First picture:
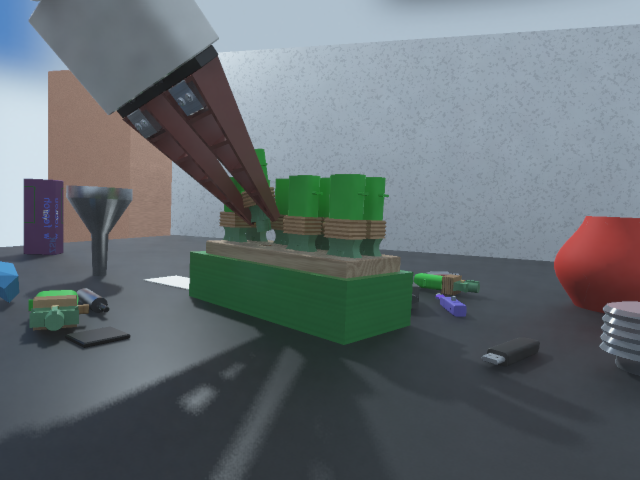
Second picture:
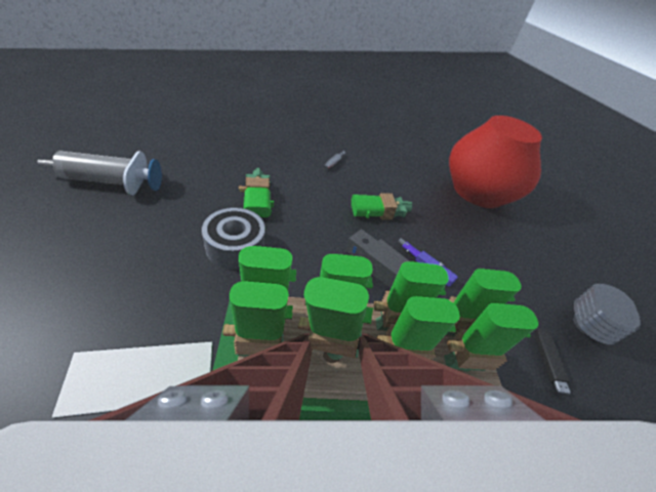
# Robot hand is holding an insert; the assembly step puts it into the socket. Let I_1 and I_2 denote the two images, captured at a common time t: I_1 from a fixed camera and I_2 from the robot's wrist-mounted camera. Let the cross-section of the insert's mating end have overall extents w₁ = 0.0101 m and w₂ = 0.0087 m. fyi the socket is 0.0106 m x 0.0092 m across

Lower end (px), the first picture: (263, 231)
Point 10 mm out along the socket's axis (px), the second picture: (334, 345)

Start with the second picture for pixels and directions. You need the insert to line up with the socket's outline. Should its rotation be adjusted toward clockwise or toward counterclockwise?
It should be adjusted toward counterclockwise.

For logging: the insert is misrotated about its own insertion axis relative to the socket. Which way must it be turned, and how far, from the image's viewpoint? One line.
counterclockwise 12 degrees
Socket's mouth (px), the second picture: (331, 354)

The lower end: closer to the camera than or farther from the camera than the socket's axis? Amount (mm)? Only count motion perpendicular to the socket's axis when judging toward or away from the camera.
Closer, 2.4 mm

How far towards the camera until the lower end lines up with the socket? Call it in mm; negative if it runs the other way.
-2.4
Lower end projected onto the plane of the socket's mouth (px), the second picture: (332, 359)
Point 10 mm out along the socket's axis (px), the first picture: (266, 230)
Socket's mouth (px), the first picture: (265, 245)

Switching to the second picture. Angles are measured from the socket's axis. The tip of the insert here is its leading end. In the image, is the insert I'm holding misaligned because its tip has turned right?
Yes
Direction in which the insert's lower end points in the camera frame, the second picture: [0.00, 0.59, 0.81]
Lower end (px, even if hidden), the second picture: (335, 351)
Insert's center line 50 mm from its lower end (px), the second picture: (336, 301)
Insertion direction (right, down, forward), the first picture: [-0.05, 1.00, 0.07]
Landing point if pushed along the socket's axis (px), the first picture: (263, 245)
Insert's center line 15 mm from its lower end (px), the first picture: (260, 209)

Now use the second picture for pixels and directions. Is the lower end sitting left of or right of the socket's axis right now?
Right

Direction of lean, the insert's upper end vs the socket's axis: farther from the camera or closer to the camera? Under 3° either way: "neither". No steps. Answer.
Closer

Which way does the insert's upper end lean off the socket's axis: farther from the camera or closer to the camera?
Closer
